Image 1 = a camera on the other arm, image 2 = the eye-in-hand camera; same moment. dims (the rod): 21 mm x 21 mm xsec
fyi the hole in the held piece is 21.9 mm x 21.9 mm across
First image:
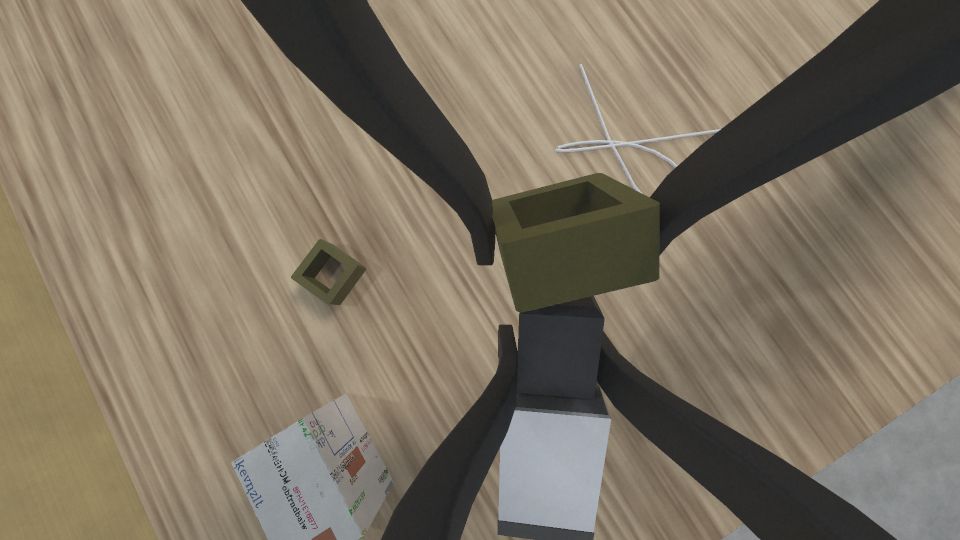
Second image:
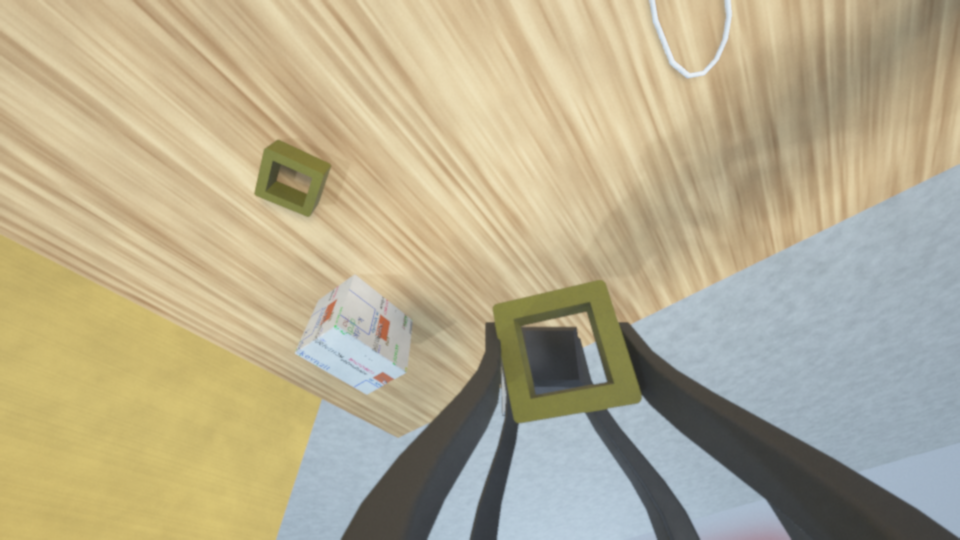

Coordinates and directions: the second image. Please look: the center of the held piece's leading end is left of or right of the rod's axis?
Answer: Right
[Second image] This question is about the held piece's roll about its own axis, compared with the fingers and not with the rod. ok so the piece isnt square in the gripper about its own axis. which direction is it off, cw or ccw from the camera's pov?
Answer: ccw
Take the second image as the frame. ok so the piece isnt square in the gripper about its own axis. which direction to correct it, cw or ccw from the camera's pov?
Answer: cw
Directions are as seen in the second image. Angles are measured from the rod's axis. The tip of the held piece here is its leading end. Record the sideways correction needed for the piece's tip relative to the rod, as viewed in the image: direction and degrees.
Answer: Left, 13°
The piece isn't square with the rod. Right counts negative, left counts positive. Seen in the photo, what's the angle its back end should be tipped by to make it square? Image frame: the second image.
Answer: -13°
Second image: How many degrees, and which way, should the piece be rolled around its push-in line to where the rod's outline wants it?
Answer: 10° clockwise.
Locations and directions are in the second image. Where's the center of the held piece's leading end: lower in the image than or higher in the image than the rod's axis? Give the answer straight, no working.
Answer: Lower
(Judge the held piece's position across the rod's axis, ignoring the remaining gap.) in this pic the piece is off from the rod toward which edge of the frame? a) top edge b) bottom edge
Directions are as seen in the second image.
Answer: b
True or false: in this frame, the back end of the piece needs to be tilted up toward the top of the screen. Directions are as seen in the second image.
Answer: True
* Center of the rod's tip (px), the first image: (558, 292)
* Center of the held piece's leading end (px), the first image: (567, 265)
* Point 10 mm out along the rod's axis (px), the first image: (560, 258)
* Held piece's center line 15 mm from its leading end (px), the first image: (560, 212)
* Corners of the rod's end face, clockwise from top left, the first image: (527, 280), (584, 283), (595, 307), (527, 303)
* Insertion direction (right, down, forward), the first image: [0.00, 0.95, 0.32]
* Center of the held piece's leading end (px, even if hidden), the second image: (561, 352)
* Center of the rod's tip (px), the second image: (551, 354)
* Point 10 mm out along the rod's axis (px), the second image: (556, 347)
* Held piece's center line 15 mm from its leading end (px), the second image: (560, 350)
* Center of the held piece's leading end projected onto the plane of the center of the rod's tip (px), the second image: (556, 358)
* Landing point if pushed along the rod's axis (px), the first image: (564, 294)
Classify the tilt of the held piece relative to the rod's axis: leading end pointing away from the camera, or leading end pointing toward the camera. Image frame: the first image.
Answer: Away
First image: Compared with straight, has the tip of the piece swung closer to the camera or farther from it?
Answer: farther
